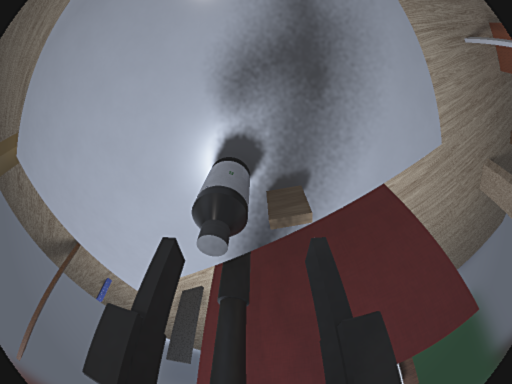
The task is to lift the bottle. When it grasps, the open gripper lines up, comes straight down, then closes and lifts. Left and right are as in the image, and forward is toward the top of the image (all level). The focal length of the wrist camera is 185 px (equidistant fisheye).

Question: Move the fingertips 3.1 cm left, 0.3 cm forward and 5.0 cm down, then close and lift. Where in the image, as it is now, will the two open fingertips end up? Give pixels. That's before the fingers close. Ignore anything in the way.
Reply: (167, 202) and (259, 201)

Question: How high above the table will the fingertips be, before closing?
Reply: 11.3 cm

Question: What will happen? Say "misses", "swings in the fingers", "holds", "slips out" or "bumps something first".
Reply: misses

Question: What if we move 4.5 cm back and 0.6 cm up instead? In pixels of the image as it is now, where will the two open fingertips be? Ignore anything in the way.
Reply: (194, 289) and (297, 290)

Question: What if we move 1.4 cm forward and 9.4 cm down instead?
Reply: (207, 170) and (288, 169)

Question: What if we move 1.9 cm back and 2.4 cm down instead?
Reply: (195, 242) and (297, 242)

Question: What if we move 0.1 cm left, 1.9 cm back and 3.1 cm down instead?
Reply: (195, 237) and (294, 237)
